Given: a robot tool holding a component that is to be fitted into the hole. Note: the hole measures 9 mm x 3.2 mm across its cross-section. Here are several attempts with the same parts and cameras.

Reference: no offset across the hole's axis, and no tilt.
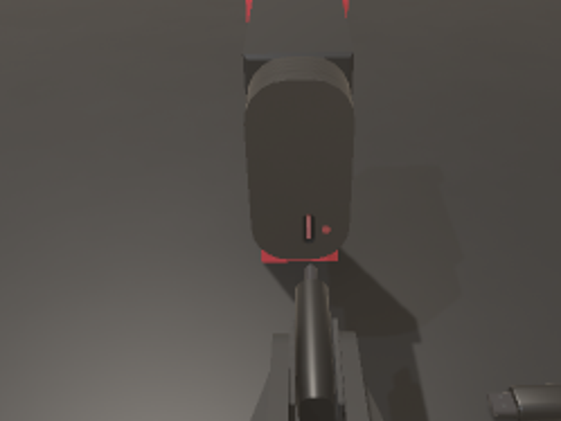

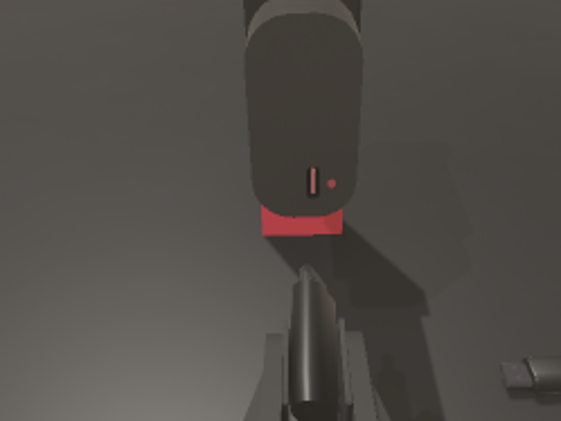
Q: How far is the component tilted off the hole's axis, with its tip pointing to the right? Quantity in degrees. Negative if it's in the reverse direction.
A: 1
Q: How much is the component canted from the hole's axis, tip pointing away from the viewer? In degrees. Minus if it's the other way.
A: -2
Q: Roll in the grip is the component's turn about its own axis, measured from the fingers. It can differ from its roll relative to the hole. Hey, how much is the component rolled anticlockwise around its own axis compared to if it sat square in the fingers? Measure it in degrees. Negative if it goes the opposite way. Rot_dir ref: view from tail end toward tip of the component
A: 31
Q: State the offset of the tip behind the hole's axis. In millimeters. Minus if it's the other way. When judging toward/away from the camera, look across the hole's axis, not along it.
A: 13.1
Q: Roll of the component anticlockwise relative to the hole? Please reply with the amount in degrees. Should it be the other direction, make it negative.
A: 31
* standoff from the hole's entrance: 19.2 mm

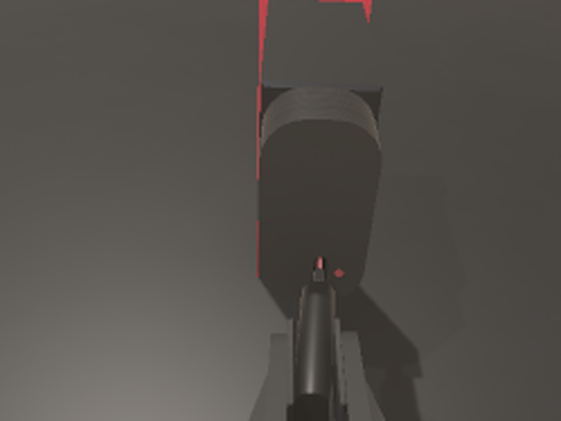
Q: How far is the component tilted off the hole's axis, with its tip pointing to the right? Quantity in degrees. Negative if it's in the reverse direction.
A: 3
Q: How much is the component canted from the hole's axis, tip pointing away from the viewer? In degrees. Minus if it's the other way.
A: 5
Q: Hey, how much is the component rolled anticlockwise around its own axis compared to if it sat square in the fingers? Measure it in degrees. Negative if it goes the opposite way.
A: 0
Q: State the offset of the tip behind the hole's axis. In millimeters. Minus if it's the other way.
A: 0.0
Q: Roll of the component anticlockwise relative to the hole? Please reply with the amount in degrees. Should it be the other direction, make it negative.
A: 4
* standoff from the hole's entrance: 3.6 mm

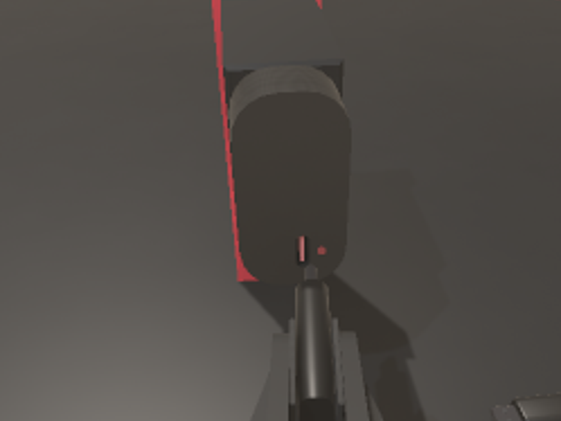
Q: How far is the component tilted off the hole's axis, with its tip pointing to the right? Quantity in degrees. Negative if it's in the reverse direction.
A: 6
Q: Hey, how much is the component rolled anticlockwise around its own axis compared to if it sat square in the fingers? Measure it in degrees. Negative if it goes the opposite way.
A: 0
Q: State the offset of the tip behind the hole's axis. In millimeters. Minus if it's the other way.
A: 3.0
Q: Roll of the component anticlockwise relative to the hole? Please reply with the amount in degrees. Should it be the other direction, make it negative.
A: 0
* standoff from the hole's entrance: 6.8 mm
